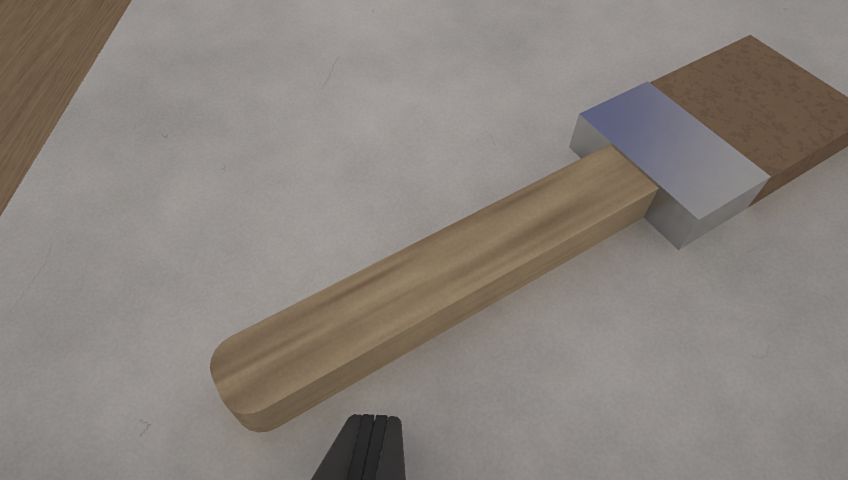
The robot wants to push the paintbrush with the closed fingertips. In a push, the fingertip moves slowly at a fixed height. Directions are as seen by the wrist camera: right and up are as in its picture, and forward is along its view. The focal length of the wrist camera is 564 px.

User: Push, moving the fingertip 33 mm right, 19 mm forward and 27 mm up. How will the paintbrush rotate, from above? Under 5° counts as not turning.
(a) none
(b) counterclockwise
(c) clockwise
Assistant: a

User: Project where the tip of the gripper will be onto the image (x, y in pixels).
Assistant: [521, 284]

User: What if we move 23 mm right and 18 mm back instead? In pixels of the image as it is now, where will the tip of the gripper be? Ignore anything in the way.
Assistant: [499, 456]
